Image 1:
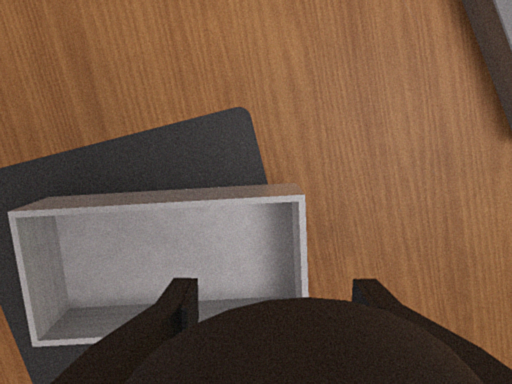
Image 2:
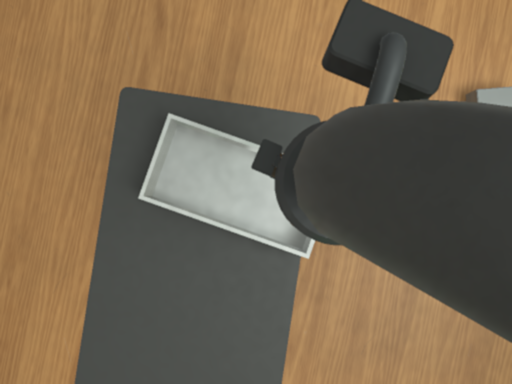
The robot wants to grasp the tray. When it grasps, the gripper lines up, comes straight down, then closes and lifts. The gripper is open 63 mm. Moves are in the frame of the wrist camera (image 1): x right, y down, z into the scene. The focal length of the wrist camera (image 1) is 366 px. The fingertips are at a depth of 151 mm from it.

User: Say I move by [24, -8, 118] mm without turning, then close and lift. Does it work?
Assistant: Yes.

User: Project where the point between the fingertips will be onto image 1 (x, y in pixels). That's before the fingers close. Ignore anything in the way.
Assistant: [298, 241]

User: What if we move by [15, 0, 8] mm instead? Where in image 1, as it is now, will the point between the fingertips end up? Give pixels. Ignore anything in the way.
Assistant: [307, 293]

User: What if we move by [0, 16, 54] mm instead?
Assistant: [270, 299]

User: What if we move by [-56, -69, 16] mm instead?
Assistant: [151, 136]

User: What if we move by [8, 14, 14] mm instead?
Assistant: [290, 320]

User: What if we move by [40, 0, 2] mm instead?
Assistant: [369, 297]
